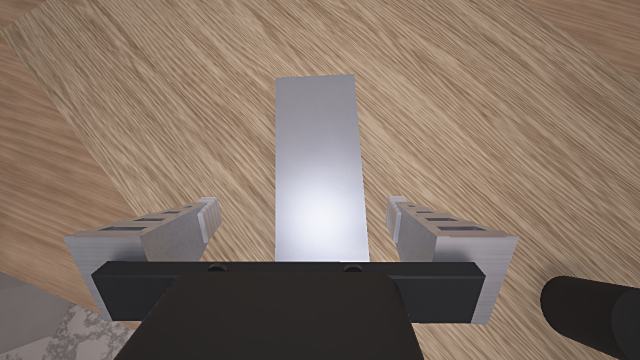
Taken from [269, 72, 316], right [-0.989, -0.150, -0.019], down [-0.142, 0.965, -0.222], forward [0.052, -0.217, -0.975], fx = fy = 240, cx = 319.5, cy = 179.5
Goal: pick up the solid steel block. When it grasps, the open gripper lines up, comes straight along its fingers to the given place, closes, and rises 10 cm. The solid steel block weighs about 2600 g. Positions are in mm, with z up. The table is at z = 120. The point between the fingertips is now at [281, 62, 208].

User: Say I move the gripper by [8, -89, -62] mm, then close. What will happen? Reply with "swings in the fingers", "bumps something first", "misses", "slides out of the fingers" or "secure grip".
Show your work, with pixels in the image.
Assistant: Open fingertips: [270, 103] and [365, 102]
Their height above the table: 26 mm
Way in: clear.
The fingers overlap it by 19 mm from their tips.
Width at the pads: 59 mm
Once gripped, the pads press on it head-on.
Weight: about 2600 g
Center of mass: [319, 175]
That's more twist than the pads can resist.
Answer: swings in the fingers

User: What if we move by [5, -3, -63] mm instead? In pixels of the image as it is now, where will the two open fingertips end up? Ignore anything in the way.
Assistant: [251, 213] and [356, 213]

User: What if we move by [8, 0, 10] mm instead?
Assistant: [191, 205] and [373, 205]

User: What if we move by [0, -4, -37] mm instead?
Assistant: [247, 208] and [371, 208]

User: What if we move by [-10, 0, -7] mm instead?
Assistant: [247, 214] and [403, 214]

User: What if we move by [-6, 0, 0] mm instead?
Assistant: [234, 212] and [400, 211]

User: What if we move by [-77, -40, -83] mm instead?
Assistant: [366, 185] and [459, 185]

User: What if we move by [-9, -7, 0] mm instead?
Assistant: [243, 198] and [407, 198]

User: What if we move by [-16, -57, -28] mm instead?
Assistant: [287, 127] and [409, 126]
